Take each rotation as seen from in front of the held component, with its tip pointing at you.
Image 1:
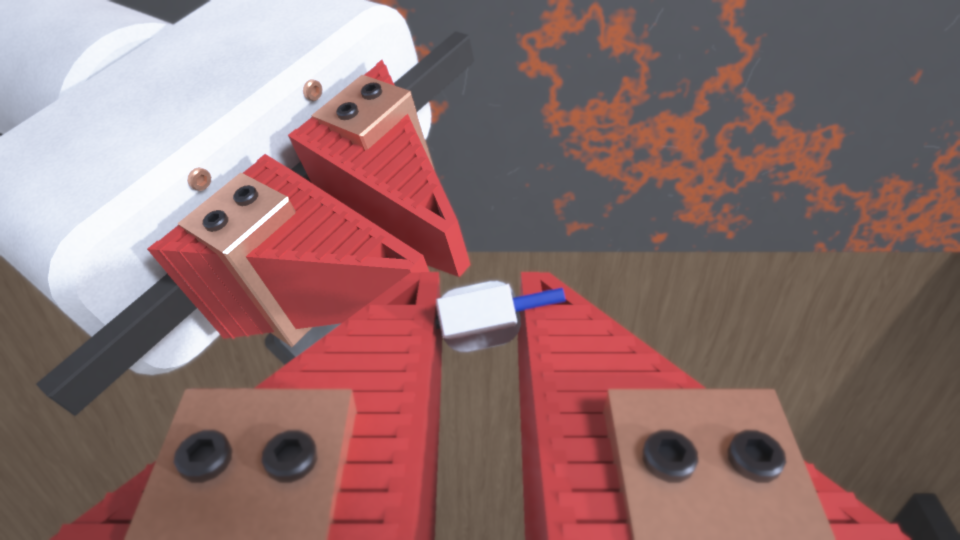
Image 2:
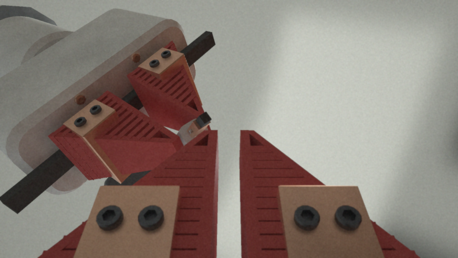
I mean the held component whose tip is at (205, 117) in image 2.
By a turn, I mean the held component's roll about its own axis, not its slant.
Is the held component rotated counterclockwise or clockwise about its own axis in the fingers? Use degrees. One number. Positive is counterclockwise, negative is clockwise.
-12
